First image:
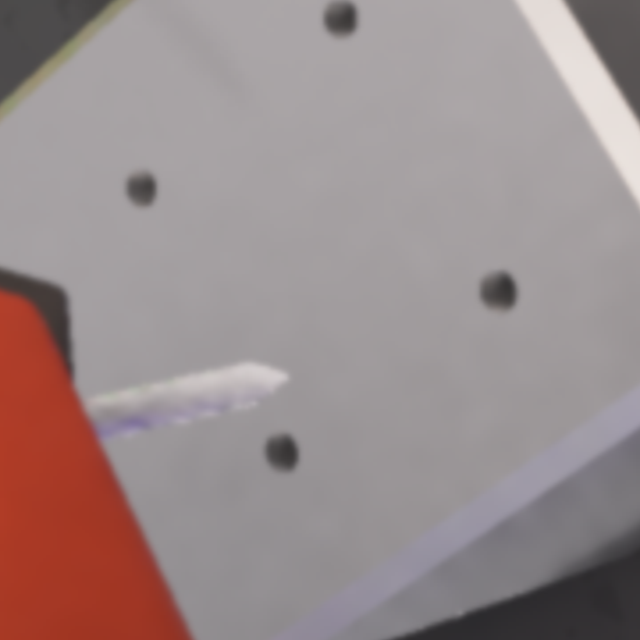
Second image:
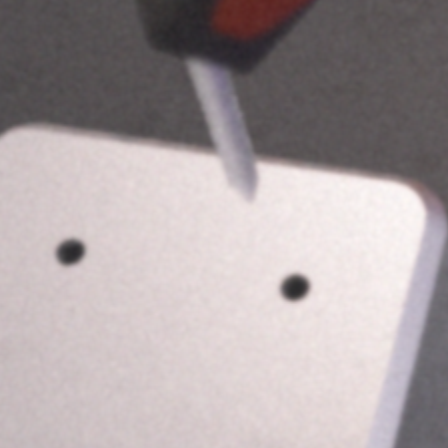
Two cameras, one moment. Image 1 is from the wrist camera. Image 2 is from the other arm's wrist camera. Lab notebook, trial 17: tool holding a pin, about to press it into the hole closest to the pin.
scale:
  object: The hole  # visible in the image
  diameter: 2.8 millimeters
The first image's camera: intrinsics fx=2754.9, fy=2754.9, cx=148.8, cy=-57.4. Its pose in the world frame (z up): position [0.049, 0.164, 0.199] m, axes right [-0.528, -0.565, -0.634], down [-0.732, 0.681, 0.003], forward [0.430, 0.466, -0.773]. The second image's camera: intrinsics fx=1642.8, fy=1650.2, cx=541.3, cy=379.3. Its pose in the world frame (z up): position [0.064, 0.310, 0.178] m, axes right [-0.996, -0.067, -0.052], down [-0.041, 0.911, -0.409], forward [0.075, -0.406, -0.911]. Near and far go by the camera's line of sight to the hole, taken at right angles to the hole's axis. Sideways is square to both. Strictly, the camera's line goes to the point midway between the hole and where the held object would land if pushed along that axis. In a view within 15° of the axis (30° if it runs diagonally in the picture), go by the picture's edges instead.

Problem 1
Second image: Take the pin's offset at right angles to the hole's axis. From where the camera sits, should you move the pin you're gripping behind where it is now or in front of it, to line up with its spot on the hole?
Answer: Behind

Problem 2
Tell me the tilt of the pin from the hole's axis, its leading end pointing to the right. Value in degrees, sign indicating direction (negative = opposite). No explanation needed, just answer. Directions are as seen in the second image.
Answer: -3

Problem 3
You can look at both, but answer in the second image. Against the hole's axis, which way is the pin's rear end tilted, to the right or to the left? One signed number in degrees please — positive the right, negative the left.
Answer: 3
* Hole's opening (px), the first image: (498, 291)
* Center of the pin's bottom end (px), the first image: (285, 375)
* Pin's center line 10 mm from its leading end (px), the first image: (182, 400)
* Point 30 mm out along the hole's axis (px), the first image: (201, 347)
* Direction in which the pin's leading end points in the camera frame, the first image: [0.60, -0.01, 0.80]
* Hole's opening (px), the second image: (295, 287)
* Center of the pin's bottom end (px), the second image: (251, 203)
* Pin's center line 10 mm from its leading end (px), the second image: (226, 126)
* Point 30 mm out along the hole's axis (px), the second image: (214, 90)
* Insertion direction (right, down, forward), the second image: [0.05, 0.41, 0.91]
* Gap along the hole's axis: 20.1 mm
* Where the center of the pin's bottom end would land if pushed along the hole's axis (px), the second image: (301, 321)
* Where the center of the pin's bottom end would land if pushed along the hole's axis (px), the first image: (475, 336)
